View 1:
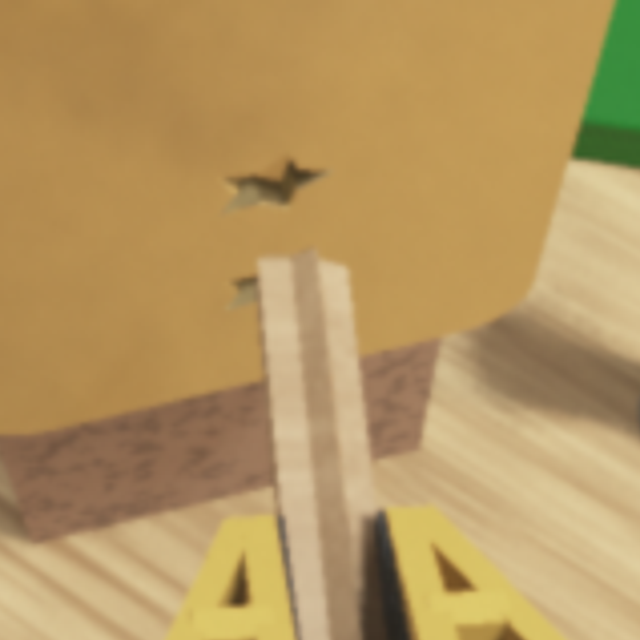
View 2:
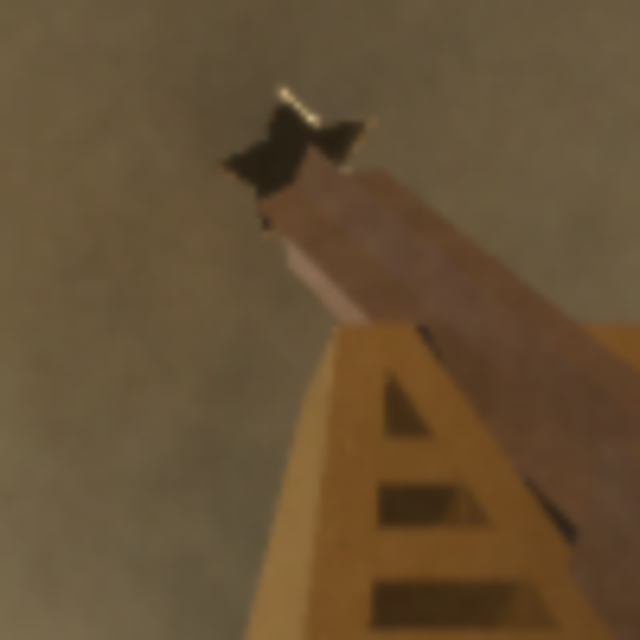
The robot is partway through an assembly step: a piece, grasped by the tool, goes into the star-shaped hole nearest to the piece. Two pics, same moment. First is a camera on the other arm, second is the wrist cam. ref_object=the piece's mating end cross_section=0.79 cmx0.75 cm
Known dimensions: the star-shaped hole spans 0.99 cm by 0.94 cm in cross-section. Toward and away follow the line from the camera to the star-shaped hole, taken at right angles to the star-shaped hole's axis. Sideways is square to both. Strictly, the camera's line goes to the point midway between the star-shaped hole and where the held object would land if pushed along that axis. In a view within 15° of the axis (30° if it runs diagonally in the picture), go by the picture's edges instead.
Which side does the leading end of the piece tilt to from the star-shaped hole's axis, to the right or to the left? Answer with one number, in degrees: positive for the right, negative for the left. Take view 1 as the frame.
9.3
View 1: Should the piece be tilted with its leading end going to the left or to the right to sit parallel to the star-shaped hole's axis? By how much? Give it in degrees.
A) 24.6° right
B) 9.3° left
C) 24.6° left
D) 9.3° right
B
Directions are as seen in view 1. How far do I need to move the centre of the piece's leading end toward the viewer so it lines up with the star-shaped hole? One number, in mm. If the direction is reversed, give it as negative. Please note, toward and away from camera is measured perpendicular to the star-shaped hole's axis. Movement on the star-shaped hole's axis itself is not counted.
0
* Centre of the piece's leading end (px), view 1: (296,264)
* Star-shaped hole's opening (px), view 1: (270,186)
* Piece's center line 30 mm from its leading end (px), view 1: (334,633)
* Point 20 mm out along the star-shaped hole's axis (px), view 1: (333,404)
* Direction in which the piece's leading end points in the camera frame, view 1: [-0.07, -0.83, 0.56]
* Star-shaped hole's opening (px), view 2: (297,165)
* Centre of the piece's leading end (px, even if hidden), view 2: (315,201)
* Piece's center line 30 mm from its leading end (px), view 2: (549,414)
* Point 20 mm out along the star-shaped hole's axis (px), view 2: (365,277)
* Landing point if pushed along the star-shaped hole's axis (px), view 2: (293,164)
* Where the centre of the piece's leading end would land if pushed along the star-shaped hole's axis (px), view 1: (273,185)
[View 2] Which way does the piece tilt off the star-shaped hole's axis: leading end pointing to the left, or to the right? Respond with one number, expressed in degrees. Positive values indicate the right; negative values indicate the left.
-7.6
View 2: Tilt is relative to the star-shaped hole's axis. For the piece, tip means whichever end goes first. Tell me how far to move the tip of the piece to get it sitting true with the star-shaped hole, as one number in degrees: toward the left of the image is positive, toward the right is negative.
-7.6°
